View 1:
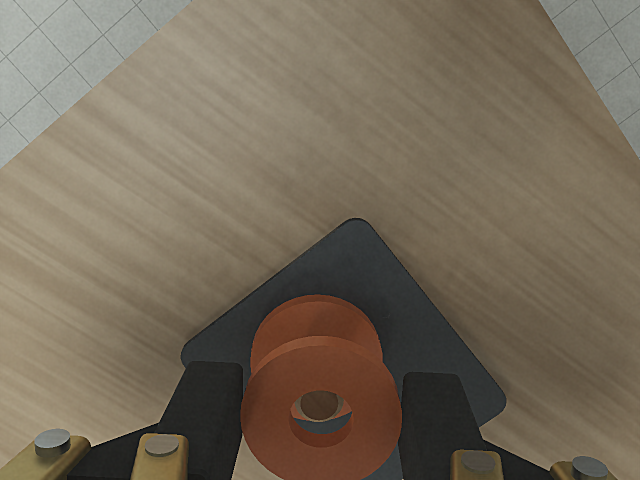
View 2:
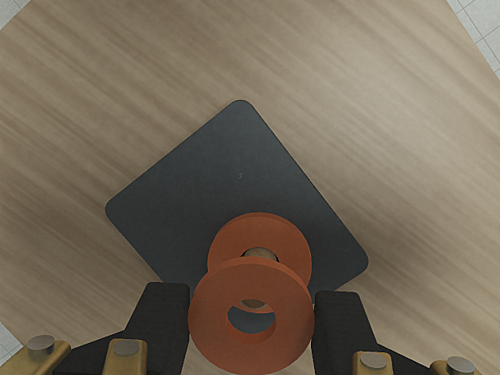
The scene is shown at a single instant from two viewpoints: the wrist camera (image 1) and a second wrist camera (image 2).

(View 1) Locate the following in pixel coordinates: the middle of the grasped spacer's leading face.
(321, 406)
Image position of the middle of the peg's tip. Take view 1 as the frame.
(319, 403)
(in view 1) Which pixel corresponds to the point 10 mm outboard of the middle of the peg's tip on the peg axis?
(321, 434)
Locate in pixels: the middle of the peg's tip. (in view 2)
(254, 294)
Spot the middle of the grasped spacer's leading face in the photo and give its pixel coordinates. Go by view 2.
(251, 312)
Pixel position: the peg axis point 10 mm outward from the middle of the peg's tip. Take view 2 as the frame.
(250, 315)
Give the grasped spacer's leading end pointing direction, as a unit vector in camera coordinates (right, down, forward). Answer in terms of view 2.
[0.03, -0.28, 0.96]
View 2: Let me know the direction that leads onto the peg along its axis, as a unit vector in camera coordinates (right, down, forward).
[0.09, -0.26, 0.96]
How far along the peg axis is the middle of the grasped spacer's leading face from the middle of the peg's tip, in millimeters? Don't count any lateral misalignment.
4.6 mm
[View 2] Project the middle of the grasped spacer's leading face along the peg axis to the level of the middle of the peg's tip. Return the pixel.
(253, 302)
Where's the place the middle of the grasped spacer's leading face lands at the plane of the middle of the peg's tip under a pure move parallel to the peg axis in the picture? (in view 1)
(320, 393)
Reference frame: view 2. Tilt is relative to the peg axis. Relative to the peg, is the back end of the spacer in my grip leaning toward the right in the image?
Yes
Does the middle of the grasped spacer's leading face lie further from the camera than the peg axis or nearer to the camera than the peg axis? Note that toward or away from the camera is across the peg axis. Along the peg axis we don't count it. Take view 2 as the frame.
Further
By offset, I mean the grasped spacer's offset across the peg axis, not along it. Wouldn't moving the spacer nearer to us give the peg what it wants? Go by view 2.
Yes
